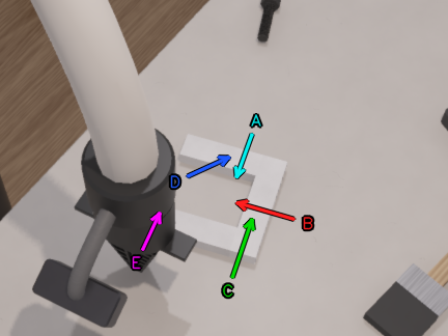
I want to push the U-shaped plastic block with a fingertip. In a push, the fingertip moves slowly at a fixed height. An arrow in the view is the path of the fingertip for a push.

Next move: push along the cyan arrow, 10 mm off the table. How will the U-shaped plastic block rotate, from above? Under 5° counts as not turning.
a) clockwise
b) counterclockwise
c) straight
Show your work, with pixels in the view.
The push goes from (251, 134) to (236, 176).
In the view, it goes mostly down.
The center of mass is at (229, 199).
The push's line passes through the center of mass.
Pushing down, through the center of mass, slides it with almost no turn.
Answer: c
